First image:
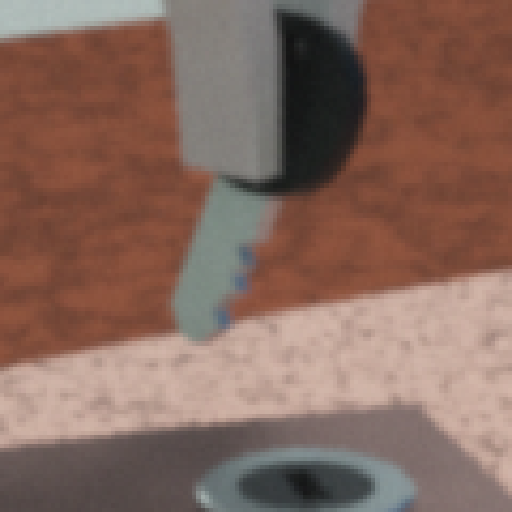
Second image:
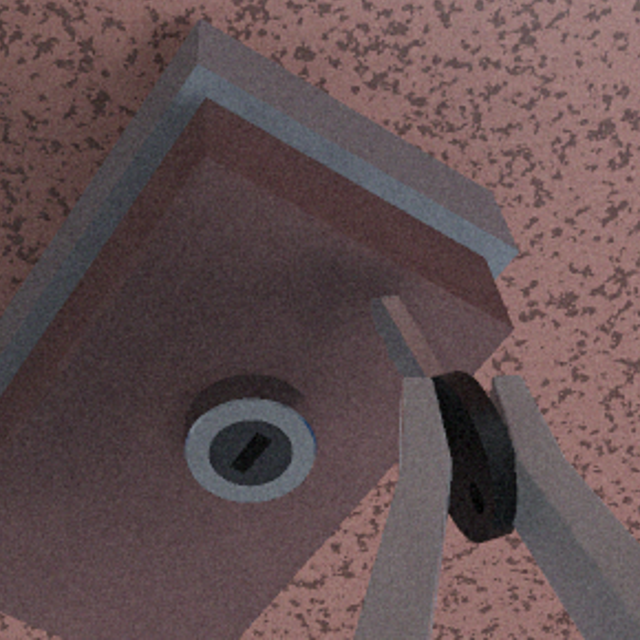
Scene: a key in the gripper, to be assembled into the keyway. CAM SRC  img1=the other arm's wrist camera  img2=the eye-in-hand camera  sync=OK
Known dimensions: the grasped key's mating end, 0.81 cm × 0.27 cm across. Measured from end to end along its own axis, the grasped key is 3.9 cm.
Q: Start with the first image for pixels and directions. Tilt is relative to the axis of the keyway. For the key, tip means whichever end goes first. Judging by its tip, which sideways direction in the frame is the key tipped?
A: Left
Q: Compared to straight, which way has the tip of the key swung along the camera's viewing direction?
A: Toward the camera
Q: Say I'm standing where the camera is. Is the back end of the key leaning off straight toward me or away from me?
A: Away
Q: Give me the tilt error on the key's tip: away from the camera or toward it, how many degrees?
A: Toward the camera, 6°
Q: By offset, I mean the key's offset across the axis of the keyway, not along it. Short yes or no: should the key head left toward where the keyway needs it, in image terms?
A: No
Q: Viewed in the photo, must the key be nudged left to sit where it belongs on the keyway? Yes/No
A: No
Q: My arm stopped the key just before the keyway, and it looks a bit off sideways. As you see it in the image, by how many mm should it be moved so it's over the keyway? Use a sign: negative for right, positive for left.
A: -11.8 mm
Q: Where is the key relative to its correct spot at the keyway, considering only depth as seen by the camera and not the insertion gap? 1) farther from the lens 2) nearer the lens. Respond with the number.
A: 1
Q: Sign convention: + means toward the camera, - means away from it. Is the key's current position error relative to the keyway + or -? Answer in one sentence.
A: The error is -.
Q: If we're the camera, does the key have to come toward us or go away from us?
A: toward us
